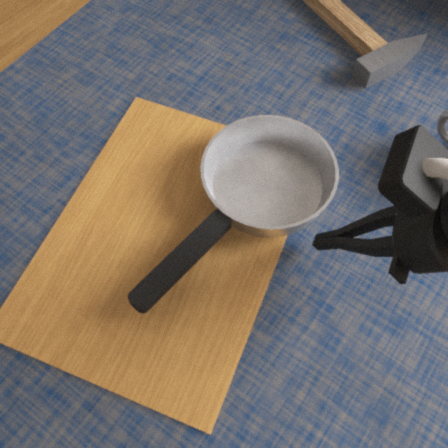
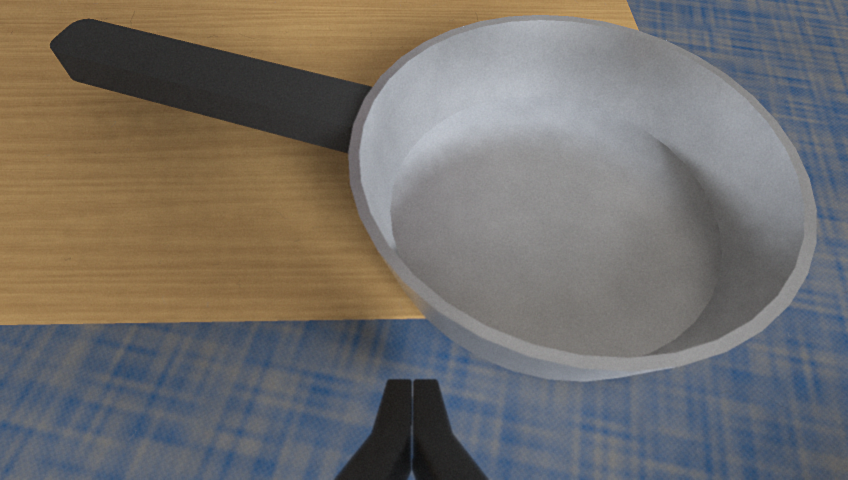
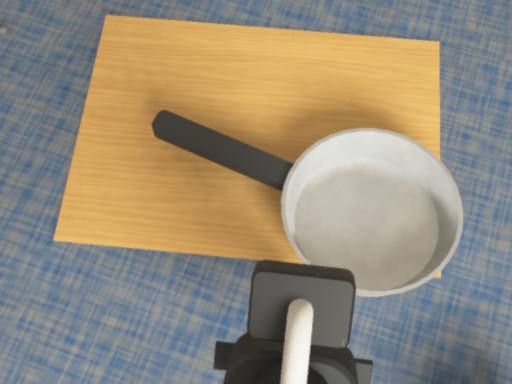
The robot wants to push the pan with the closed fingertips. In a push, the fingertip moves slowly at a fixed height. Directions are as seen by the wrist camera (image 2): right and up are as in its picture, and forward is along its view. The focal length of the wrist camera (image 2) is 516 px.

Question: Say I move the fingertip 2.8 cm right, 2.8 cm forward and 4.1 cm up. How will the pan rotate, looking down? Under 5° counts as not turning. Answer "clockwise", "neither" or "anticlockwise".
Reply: neither

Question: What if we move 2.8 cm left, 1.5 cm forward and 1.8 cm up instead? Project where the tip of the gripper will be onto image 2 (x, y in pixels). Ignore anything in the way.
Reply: [321, 325]

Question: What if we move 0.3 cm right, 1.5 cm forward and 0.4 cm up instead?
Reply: [424, 371]
